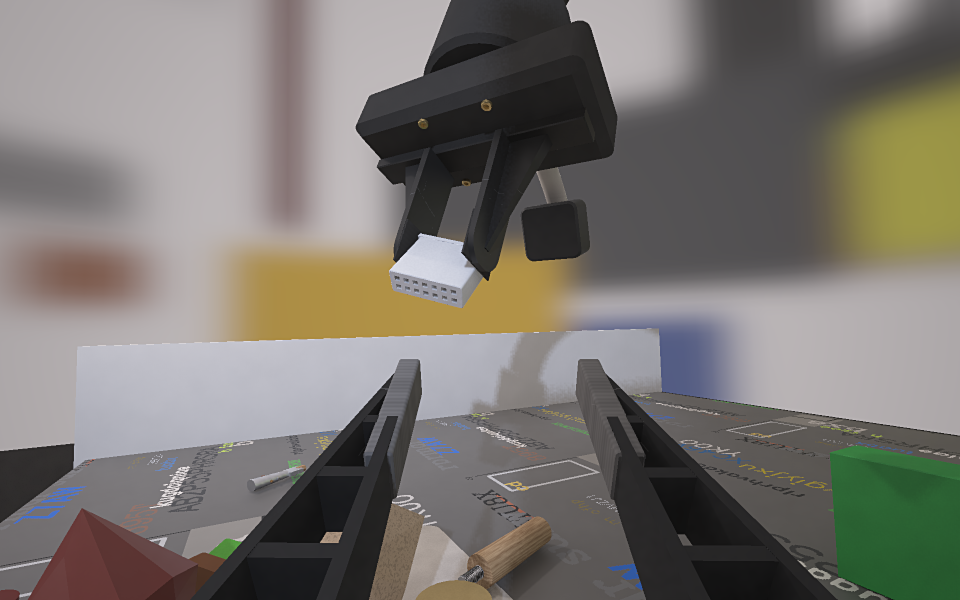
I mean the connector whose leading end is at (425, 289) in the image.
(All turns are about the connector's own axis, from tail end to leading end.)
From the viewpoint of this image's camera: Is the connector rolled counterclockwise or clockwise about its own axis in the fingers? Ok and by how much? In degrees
clockwise, 19 deg
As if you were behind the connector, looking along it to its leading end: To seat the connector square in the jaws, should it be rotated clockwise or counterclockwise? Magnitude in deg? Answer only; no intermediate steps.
clockwise, 19 deg
